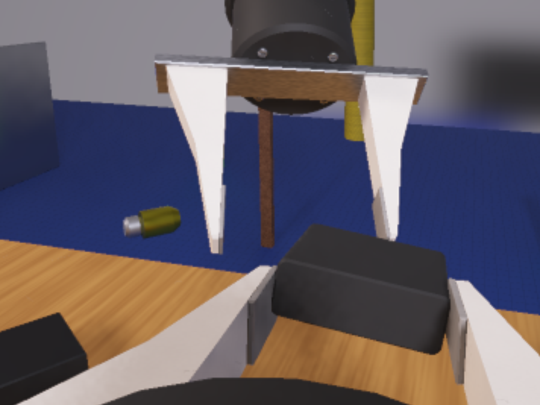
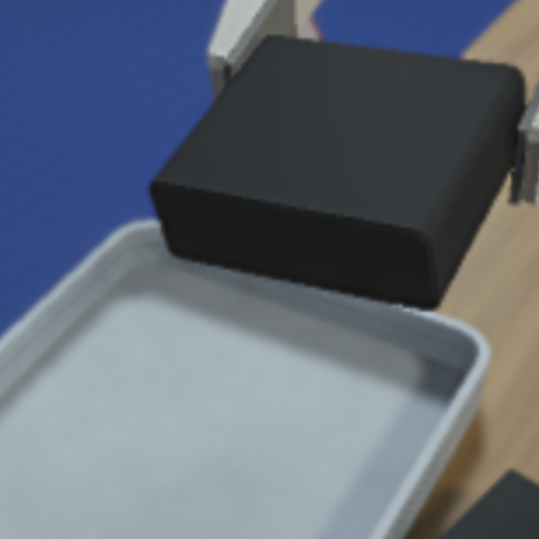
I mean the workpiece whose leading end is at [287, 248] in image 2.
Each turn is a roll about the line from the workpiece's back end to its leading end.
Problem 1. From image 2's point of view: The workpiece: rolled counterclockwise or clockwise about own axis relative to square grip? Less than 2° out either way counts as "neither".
Counterclockwise
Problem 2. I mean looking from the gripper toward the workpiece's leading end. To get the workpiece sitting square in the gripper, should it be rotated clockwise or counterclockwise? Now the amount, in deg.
Counterclockwise, 8°
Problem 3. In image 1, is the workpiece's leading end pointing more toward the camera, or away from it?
Away
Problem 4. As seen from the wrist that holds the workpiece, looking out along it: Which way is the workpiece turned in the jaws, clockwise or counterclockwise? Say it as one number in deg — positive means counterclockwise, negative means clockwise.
-8
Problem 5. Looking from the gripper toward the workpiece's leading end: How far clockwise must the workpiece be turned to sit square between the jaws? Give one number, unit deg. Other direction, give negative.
-8
